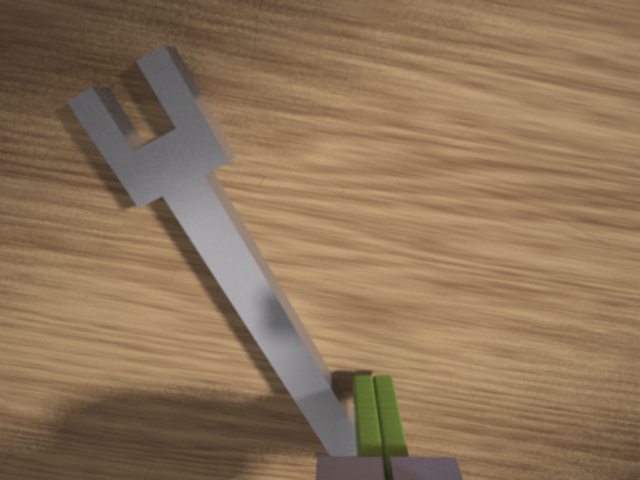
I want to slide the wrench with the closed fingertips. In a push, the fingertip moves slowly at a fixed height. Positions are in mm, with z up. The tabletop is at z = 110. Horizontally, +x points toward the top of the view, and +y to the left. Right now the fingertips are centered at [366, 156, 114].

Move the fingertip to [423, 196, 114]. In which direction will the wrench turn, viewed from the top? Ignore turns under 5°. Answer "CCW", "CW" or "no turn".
no turn
